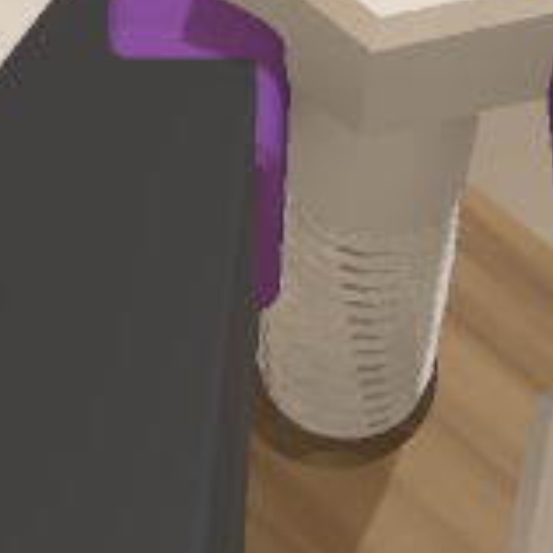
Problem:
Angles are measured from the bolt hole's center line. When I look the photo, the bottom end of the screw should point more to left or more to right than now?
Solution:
right
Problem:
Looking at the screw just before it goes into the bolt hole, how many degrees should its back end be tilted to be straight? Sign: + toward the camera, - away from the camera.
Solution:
+4°
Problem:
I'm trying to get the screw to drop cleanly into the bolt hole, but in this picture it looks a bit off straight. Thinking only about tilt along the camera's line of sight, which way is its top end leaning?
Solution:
Away from the camera
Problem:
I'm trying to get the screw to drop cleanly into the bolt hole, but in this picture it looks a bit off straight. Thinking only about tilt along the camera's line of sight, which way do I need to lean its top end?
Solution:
Toward the camera
